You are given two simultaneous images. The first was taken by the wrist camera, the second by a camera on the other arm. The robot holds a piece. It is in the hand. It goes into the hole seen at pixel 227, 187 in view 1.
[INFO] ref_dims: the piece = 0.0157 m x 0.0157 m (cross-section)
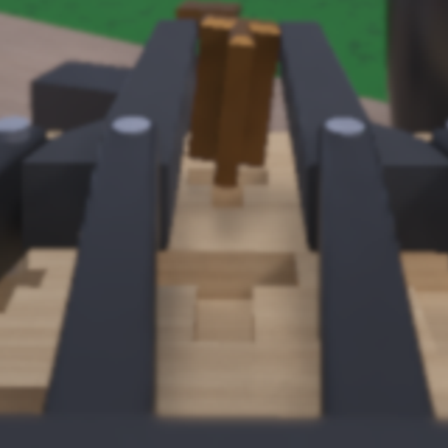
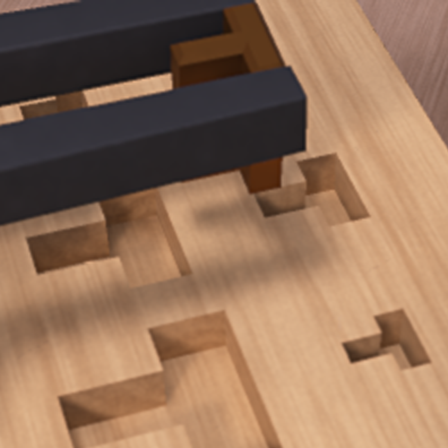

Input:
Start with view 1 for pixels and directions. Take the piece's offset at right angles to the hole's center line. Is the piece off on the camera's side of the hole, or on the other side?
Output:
the camera's side
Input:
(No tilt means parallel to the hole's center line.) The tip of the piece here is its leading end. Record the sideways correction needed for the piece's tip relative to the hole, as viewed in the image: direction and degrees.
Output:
Right, 7°
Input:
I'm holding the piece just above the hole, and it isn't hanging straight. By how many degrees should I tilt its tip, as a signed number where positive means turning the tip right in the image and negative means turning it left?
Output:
7°
